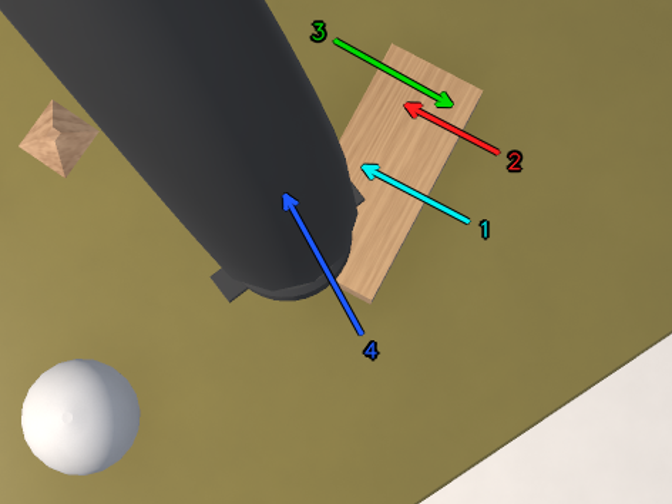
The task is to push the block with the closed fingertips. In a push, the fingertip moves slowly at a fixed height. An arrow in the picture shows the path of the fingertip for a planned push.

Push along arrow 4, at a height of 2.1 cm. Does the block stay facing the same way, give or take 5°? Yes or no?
No

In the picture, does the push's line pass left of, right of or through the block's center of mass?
Left of it

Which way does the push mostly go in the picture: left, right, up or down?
up

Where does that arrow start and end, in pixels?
From (361, 333) to (285, 196)
